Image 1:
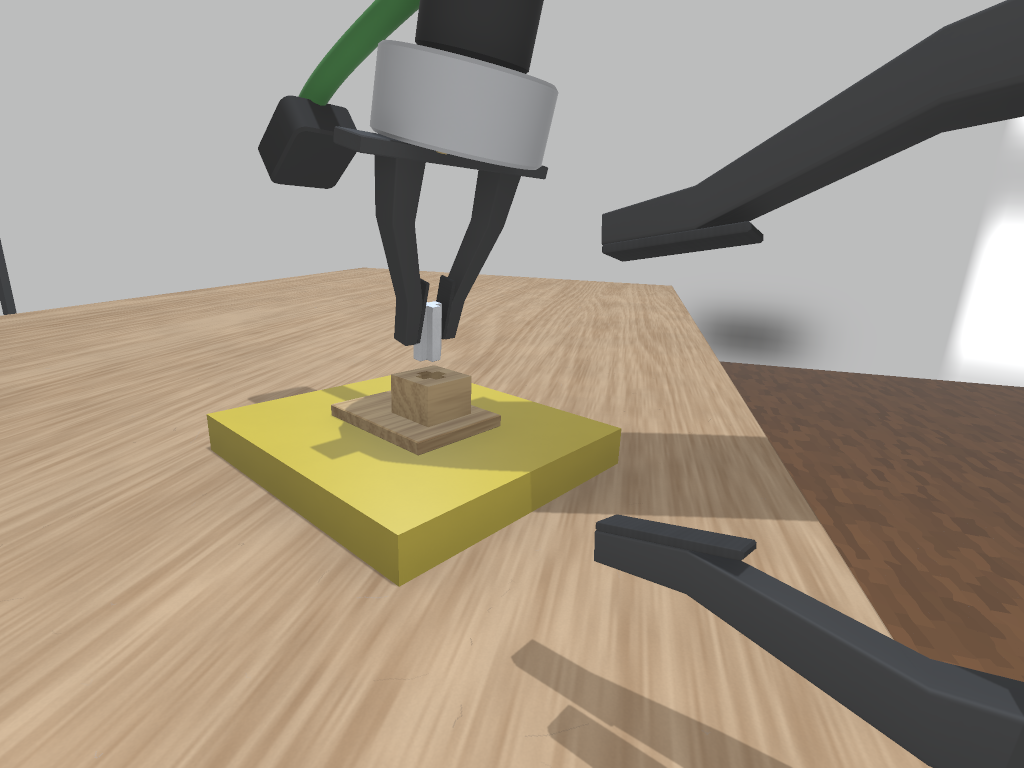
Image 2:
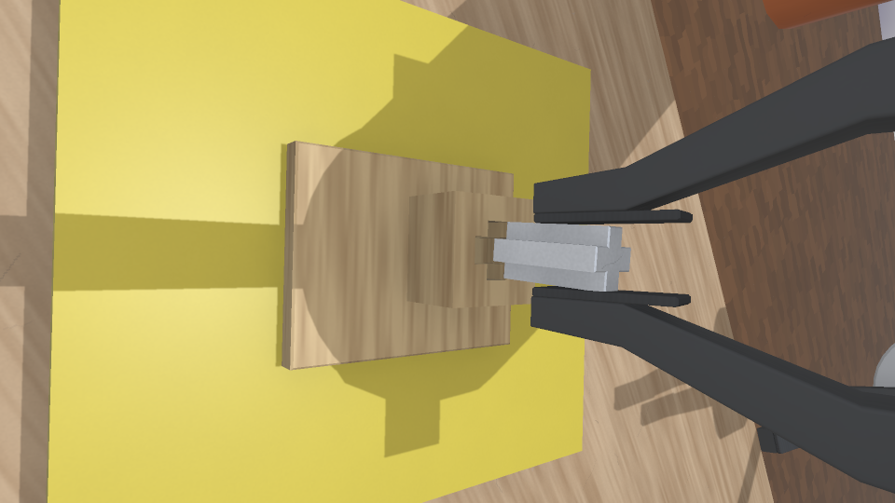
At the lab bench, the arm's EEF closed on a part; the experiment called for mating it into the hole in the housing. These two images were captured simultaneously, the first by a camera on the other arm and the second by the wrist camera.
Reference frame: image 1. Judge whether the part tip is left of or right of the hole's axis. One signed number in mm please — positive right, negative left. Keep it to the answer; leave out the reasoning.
-1.9

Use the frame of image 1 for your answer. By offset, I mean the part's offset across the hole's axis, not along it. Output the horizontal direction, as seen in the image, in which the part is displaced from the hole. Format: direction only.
left

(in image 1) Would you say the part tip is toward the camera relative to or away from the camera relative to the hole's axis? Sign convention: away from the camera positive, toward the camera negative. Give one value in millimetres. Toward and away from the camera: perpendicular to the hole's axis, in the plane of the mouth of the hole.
+2.5

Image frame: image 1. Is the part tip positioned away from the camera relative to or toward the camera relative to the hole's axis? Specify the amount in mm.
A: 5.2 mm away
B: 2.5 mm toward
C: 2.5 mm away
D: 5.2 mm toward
C

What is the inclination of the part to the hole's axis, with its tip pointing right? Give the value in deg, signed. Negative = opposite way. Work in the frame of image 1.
-1

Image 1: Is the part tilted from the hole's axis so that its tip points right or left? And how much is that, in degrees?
1° left

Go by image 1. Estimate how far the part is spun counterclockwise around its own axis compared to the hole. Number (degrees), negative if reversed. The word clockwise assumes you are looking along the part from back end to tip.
0

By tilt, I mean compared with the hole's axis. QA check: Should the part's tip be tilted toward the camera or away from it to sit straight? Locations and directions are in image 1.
The tip should be tilted 6° toward the camera.
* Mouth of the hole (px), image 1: (431, 375)
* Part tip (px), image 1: (427, 357)
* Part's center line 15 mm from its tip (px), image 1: (427, 329)
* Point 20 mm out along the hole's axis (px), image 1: (431, 336)
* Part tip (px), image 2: (511, 250)
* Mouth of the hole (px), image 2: (497, 250)
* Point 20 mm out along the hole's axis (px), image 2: (556, 251)
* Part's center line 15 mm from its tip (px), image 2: (562, 254)
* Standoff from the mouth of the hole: 8.6 mm
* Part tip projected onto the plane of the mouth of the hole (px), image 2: (488, 249)
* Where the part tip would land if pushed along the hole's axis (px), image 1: (427, 373)
